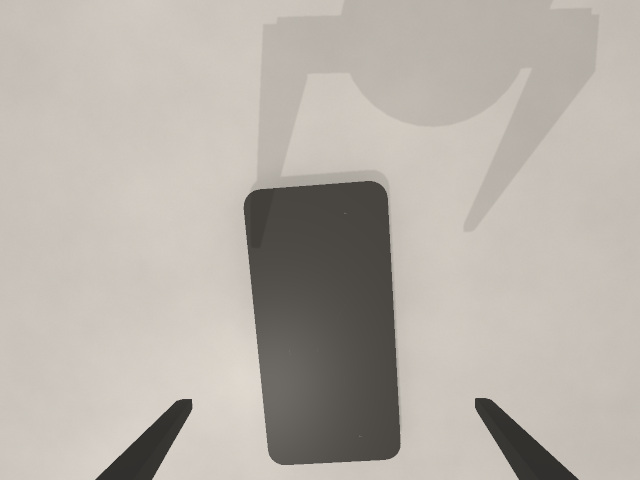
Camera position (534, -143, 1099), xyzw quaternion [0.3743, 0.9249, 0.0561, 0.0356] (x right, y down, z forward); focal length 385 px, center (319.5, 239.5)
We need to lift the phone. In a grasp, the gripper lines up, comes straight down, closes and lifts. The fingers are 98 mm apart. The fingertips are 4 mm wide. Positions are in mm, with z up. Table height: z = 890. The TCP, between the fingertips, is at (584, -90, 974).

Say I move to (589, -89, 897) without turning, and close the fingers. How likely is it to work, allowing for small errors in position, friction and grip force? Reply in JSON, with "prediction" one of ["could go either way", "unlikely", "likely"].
{"prediction": "could go either way"}
